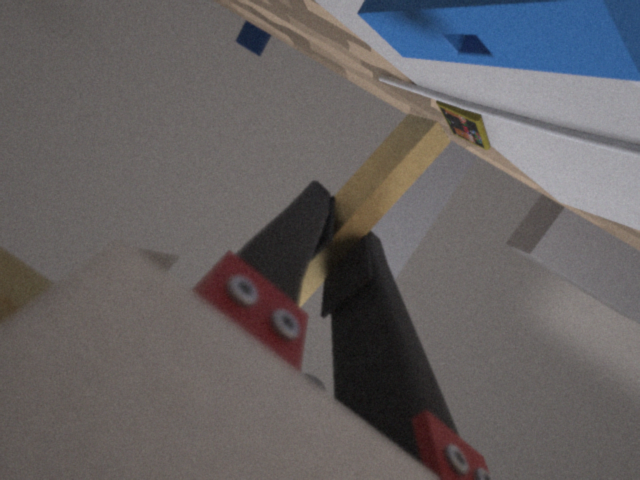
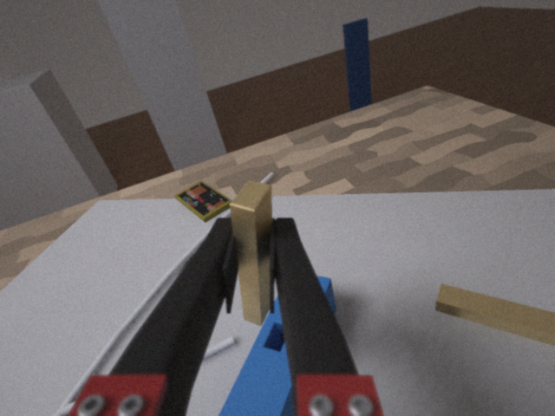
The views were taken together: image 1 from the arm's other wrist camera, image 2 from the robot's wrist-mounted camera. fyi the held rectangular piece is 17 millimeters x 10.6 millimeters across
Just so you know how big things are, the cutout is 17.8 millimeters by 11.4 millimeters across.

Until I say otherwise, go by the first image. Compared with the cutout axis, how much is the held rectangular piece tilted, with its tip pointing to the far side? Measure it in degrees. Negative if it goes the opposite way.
9

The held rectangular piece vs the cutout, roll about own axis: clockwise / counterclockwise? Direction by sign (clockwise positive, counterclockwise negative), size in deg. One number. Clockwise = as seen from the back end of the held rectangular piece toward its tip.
-1

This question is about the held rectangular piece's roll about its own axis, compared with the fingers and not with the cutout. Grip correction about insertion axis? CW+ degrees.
-22°

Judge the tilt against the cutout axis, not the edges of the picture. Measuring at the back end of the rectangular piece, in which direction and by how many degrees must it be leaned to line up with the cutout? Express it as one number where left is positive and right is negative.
-10°

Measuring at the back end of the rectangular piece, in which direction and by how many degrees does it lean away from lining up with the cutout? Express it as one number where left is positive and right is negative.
+10°

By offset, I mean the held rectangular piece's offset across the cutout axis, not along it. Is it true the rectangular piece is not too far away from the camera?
Yes

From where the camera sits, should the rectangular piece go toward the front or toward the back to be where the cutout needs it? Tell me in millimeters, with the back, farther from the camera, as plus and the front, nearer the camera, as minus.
+1.6 mm

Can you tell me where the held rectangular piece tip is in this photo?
(429, 126)

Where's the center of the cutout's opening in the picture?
(465, 45)

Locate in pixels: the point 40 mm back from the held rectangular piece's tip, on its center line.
(356, 207)

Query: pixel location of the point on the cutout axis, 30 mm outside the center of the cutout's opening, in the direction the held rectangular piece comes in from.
(418, 119)

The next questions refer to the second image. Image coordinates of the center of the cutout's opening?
(277, 336)

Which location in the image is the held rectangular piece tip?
(259, 310)

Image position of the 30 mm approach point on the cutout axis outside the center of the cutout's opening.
(266, 306)

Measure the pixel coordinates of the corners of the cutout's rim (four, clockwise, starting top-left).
(274, 321), (290, 326), (280, 351), (263, 346)

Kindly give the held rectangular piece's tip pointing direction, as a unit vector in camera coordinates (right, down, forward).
[0.00, 0.75, 0.67]

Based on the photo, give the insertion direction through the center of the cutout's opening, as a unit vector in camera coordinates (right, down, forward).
[0.21, 0.79, 0.58]

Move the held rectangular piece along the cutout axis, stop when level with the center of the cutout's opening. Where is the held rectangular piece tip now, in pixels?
(270, 341)

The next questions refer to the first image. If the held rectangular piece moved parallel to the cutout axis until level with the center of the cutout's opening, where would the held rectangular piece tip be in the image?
(478, 50)

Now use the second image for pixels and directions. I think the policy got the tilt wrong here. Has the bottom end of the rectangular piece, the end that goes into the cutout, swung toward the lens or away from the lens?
away

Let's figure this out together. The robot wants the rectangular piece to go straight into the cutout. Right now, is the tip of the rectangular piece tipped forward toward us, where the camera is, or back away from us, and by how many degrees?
Back away from us, 9 degrees.

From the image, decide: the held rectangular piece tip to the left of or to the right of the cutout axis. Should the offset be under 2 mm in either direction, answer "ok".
Left
